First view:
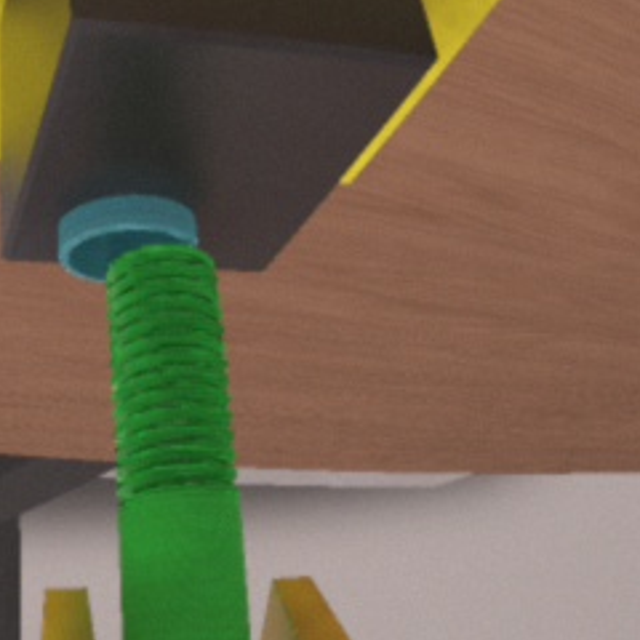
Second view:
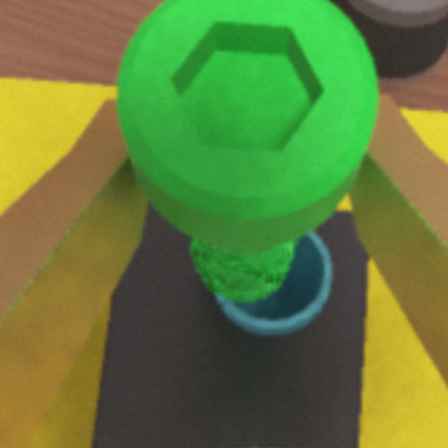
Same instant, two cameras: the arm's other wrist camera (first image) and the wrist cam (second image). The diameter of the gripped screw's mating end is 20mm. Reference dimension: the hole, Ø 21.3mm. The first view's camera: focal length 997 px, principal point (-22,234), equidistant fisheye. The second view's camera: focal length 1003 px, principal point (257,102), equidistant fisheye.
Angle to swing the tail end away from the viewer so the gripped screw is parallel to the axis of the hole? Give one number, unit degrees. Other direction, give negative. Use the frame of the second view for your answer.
6.9
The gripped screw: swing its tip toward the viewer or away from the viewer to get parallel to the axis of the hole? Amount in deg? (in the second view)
Toward, 6.9°
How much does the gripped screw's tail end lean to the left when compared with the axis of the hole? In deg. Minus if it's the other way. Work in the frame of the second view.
-1.0
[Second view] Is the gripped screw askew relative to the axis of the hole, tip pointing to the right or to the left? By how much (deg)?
Left, 1.0°
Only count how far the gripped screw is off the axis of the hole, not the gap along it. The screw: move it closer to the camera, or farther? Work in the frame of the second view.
Closer
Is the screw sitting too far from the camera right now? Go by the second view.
Yes
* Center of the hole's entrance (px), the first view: (128,256)
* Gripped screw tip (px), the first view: (160,270)
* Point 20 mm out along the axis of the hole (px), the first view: (135,366)
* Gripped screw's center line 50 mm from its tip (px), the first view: (181,548)
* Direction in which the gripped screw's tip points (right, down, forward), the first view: [0.02, -0.84, 0.55]
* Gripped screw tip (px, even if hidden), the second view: (242,255)
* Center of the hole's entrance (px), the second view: (272,270)
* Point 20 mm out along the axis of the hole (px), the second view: (274,236)
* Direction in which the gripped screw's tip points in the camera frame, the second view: [-0.02, 0.36, 0.93]
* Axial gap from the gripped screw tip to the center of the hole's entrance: 1.2 mm
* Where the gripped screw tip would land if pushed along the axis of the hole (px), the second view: (242,257)
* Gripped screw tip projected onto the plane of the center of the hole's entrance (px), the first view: (159,263)
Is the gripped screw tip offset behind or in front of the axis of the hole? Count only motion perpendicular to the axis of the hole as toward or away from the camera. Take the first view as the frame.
Behind
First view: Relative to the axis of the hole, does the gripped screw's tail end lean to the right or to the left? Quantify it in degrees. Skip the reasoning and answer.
Right, 0.5°
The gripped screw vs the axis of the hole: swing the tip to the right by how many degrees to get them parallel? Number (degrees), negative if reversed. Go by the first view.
0.5
